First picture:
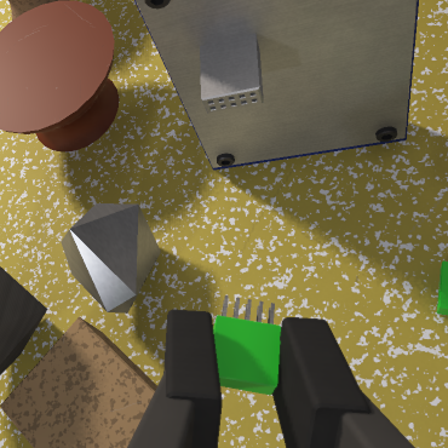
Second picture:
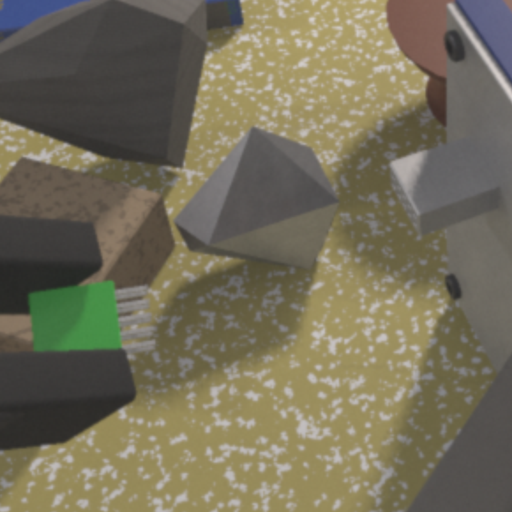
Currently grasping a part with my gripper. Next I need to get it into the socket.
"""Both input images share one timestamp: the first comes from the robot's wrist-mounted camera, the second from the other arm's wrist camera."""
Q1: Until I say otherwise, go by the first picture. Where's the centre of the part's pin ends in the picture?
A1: (248, 302)
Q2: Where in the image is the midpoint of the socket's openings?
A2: (232, 101)
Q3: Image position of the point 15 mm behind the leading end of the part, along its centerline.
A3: (242, 366)
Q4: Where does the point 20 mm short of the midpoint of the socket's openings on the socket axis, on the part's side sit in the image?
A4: (236, 173)
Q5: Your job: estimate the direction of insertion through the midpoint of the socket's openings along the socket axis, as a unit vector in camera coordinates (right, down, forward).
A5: [0.04, -0.92, 0.39]
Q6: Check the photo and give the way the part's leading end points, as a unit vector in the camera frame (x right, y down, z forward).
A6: [0.20, -0.85, 0.49]
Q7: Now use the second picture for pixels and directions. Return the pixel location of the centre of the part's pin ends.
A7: (150, 317)
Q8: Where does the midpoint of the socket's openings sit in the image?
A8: (403, 199)
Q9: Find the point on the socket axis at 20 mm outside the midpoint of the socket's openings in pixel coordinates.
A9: (301, 234)
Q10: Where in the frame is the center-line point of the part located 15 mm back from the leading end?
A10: (60, 332)
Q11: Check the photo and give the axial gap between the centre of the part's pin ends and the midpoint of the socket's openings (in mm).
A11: 48.6 mm
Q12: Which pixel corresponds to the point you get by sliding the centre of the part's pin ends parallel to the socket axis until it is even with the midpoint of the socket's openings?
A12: (405, 226)
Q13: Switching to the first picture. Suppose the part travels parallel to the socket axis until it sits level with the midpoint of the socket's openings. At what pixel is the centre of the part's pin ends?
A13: (238, 120)
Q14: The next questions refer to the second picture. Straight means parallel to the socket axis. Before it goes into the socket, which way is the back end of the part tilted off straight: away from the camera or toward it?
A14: The back end is tilted 4° toward the camera.
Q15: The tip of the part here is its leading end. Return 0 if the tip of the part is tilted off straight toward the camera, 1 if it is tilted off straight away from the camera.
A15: 1
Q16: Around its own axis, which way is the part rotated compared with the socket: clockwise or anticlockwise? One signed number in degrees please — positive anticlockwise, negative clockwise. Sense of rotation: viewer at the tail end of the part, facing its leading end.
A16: -19
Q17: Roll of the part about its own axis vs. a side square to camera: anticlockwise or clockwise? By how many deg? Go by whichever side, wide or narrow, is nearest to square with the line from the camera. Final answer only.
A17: Anticlockwise, 18 degrees
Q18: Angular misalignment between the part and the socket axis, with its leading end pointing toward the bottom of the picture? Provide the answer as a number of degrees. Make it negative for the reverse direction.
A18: 11
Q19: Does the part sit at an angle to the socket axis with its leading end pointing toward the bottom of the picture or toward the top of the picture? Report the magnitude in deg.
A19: Down, 11 degrees
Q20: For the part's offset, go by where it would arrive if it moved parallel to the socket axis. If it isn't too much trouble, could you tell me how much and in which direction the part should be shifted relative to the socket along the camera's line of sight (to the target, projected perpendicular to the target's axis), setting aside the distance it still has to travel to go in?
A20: 6.5 mm toward the camera
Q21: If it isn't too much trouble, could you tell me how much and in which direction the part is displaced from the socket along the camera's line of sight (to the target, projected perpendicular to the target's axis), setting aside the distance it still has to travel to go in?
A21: 6.5 mm away from the camera
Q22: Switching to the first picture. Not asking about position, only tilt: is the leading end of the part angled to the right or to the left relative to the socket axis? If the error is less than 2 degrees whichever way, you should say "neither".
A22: Right
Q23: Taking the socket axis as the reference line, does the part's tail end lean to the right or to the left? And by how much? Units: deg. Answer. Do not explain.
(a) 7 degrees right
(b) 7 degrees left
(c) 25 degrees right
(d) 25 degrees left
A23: b
